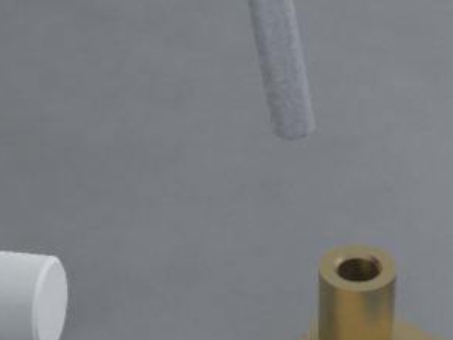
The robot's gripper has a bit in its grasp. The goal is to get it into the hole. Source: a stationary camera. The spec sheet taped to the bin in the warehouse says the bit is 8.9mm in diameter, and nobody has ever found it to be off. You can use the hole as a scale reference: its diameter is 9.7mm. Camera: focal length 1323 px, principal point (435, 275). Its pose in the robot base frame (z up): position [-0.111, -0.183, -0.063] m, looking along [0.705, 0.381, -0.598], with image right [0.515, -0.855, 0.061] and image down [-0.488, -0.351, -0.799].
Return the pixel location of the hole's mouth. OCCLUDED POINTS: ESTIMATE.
(357, 267)
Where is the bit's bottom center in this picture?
(294, 132)
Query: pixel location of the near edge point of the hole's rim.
(358, 279)
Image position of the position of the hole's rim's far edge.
(357, 255)
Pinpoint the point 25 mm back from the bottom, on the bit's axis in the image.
(273, 19)
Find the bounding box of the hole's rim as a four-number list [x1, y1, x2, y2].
[337, 255, 378, 279]
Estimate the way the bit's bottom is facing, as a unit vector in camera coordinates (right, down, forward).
[0.11, 0.85, 0.52]
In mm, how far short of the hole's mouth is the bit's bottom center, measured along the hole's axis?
40.5 mm
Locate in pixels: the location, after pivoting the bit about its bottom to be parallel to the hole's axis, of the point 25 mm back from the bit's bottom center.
(294, 23)
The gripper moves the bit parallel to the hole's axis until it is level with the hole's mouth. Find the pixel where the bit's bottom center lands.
(295, 285)
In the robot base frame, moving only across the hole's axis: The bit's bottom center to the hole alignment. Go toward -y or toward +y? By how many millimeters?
-y, 7.7 mm
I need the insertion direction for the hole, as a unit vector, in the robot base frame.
[0.00, 0.00, -1.00]
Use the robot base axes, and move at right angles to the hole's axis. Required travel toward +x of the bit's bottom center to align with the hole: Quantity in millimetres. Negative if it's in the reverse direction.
14.3
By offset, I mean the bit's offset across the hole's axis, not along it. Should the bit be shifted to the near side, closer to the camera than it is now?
No
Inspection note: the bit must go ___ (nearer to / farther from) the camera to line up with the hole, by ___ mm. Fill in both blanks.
Farther from, 7.5 mm
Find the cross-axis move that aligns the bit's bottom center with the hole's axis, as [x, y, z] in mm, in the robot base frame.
[14.3, -7.7, 0.0]
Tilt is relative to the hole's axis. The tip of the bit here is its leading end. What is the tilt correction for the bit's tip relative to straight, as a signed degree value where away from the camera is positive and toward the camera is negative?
+6°
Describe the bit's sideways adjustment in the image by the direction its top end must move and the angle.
Right, 10°
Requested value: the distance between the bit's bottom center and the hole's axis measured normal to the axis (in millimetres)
16.2 mm
